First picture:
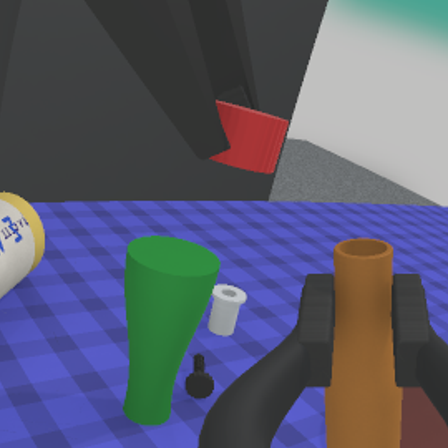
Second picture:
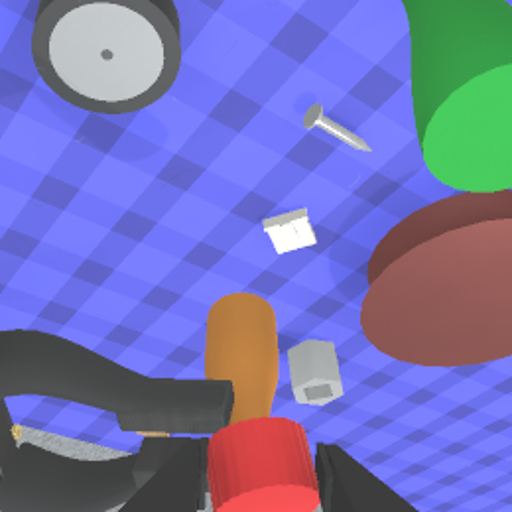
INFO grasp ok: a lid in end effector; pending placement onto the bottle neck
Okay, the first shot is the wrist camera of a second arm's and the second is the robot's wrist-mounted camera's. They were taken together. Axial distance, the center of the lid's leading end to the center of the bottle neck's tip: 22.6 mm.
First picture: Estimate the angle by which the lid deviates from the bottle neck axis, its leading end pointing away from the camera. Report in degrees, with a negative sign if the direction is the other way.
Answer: -6

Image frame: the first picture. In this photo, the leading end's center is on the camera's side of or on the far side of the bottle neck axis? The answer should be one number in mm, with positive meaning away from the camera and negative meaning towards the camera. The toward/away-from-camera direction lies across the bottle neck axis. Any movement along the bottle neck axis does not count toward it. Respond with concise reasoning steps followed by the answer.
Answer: The first picture: leading end at (234,161), bottle neck at (363,247)
The second picture: leading end at (254,442), bottle neck at (242,473)
Let g be the gap along the axis, d the offset away from the first picture's camera, and s the offset to the right in the first picture
s ≈ -33.5 mm
In the first picture it looks 23.4 mm out along the axis: 0.94 g + 0.34 d + 0.04 s = 23.4
In the second picture it looks 2.6 mm across the axis (right is positive): 0.98 d + 0.21 s = 2.6
Solving: g = 22.8 mm, d = 9.8 mm
Final answer: 9.8

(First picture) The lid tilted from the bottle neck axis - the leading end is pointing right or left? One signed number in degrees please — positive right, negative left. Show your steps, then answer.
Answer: Leading end at (234,161)
10 mm back along its center line: (245,125)
If it were straight, that would be at (232,124)
The difference has a component of 12.1 px right
At about 3.74 px/mm, that's 12.1 / 3.74 = 3.2 mm
Its tail end leans asin(3.2 / 10) = 19° that way, so its leading end points left
Final answer: -19
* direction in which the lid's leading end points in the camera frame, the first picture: [-0.31, 0.91, 0.27]
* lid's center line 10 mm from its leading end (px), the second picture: (263,488)
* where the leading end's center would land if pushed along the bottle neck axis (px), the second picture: (252,371)
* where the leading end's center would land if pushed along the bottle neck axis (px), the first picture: (240,240)
